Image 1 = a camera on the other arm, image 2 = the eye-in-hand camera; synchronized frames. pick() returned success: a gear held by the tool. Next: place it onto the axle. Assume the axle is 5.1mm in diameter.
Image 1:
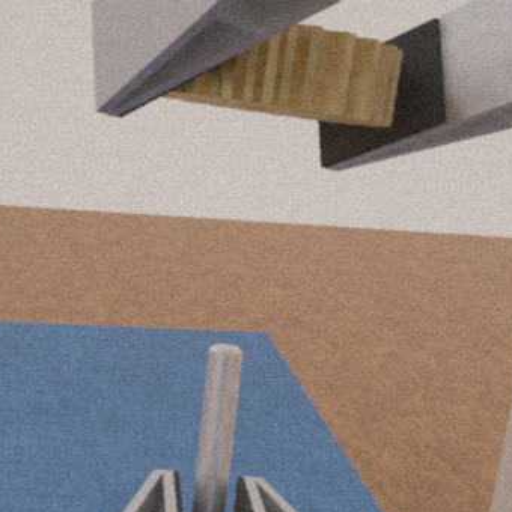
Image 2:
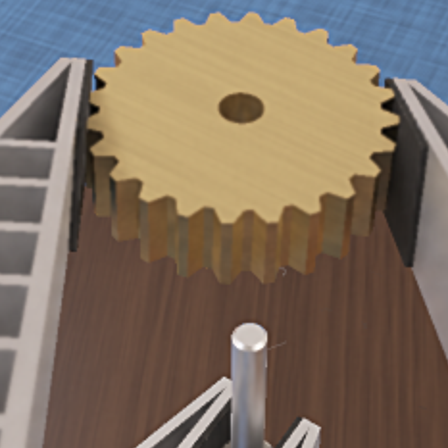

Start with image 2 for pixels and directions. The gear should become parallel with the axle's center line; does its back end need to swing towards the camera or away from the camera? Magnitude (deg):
Away, 1°
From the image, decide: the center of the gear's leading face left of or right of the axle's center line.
Left
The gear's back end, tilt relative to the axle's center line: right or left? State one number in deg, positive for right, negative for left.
1
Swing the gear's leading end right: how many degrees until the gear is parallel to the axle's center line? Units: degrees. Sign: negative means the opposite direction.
1
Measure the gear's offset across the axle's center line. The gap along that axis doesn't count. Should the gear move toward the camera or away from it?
away
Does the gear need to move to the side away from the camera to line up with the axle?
Yes
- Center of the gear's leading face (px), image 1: (255, 107)
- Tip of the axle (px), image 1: (226, 346)
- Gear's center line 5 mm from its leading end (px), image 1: (260, 70)
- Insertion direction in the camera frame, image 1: [-0.11, 0.97, 0.24]
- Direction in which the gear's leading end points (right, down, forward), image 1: [-0.14, 0.96, 0.24]
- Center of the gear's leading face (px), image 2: (238, 167)
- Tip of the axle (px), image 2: (249, 334)
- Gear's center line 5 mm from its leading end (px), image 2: (240, 137)
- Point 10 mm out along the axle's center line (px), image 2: (250, 286)
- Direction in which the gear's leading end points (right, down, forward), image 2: [-0.05, 0.80, 0.59]
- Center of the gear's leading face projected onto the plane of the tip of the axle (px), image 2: (236, 351)
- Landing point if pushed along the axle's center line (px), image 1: (228, 351)
